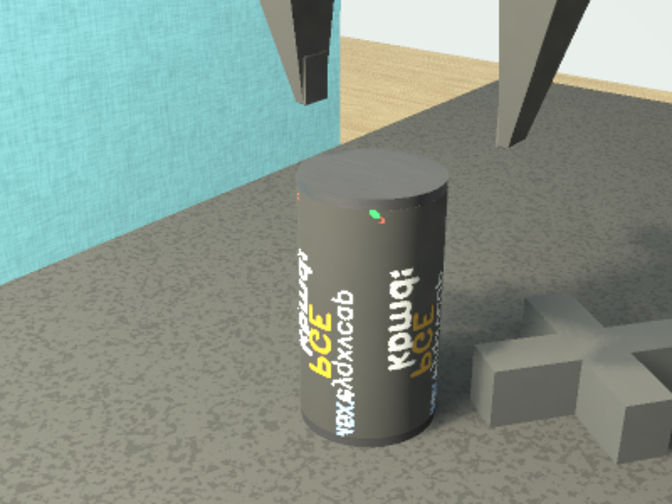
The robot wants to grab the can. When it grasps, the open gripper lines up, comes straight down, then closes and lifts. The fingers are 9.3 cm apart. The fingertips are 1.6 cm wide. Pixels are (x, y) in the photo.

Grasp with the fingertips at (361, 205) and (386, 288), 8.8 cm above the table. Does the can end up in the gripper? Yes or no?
Yes
